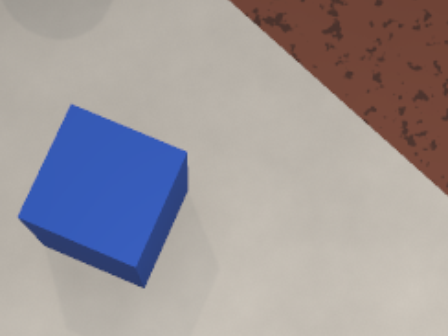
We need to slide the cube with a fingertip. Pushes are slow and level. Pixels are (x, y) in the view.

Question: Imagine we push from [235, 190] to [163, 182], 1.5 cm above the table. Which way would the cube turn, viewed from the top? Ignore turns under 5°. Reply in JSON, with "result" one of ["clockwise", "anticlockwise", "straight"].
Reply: {"result": "anticlockwise"}
